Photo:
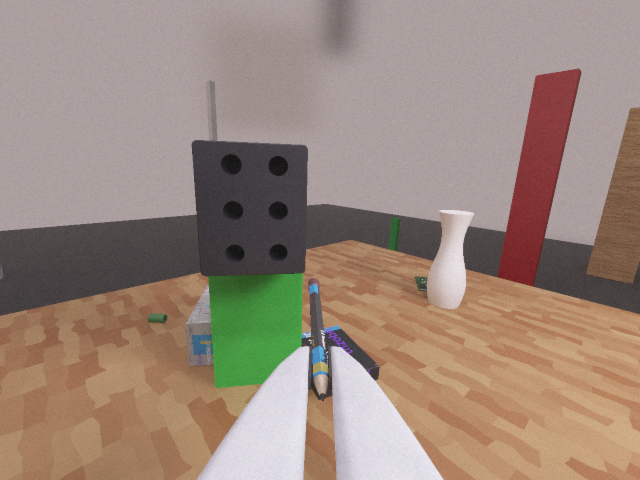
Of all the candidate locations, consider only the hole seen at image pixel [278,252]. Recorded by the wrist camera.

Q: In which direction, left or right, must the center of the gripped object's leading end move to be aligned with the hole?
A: Left
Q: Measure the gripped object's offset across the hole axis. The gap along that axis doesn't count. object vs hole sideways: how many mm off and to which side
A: 17.3 mm, right
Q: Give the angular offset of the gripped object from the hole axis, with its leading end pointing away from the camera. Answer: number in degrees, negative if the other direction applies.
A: -4
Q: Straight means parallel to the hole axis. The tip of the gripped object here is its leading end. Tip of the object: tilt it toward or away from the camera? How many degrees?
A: Away, 4°
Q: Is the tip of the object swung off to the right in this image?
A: Yes.
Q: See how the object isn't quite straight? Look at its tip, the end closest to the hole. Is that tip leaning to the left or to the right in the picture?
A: Right
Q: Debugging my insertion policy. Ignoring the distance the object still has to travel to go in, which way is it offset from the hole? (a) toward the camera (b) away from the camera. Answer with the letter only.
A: b
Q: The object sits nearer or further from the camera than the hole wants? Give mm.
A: Further, 23.4 mm.
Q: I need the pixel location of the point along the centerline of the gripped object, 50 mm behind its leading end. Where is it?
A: (317, 328)
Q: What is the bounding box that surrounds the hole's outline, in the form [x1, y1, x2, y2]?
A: [269, 244, 287, 261]
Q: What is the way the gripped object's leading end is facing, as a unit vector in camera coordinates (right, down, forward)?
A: [-0.06, -0.33, 0.94]
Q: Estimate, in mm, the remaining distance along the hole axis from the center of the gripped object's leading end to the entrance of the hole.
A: 7.7 mm
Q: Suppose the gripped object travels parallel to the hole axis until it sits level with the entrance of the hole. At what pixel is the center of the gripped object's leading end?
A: (311, 277)
